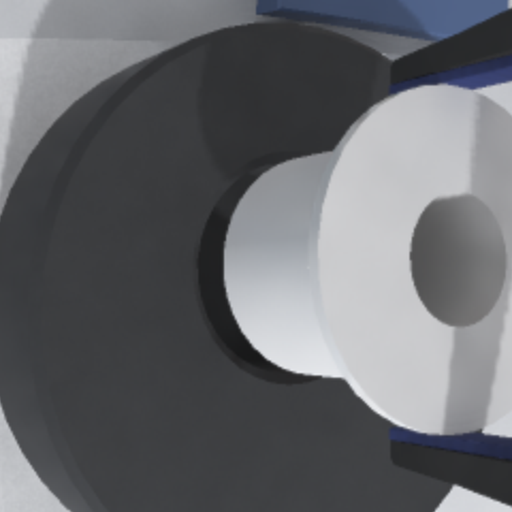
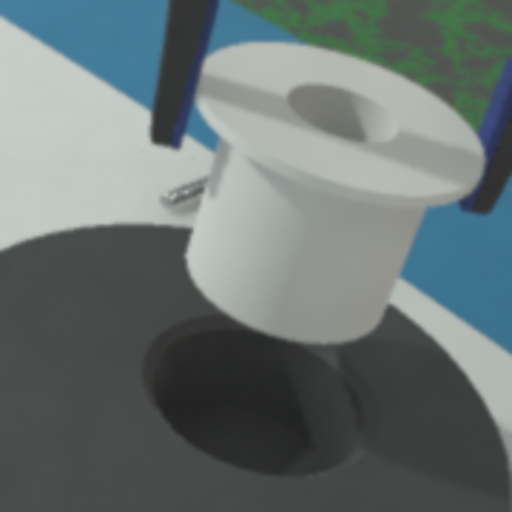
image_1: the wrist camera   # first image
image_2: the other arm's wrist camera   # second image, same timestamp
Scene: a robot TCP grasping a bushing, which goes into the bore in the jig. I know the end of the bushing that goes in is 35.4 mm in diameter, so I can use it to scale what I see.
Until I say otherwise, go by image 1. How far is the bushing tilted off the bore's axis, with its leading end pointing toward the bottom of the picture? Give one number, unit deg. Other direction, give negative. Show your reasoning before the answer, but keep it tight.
Leading end at (317, 265)
30 mm back along its center line: (446, 259)
If it were straight, that would be at (446, 264)
The difference has a component of 5.1 px toward the top of the picture
At about 7.26 px/mm, that's 5.1 / 7.26 = 0.7 mm
Its rear end leans asin(0.7 / 30) = 1° that way, so its leading end points toward the bottom of the picture
=> +1
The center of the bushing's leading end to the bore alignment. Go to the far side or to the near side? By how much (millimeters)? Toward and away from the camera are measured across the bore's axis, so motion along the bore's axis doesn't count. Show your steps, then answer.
Image 1: leading end at (317, 265), bore at (295, 267)
Image 2: leading end at (286, 277), bore at (262, 390)
Let g be the gap along the axis, d the offset away from image 1's camera, and s the offset downward in image 1
s ≈ -0.3 mm
In image 1 it looks 3.5 mm out along the axis: 0.57 g + 0.82 d = 3.5
In image 2 it looks 19.6 mm out along the axis: 0.79 g - 0.59 d - 0.17 s = 19.6
Solving: g = 18.4 mm, d = -8.5 mm
=> Far side, 8.5 mm
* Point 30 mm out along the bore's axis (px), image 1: (404, 267)
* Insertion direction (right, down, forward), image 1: [-0.65, -0.02, 0.76]
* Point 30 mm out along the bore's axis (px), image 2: (308, 250)
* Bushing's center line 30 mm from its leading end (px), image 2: (338, 127)
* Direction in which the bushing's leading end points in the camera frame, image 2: [-0.20, 0.76, 0.61]
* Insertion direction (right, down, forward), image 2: [-0.18, 0.77, 0.62]
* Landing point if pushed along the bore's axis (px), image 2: (260, 359)
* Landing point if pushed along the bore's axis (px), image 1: (256, 266)
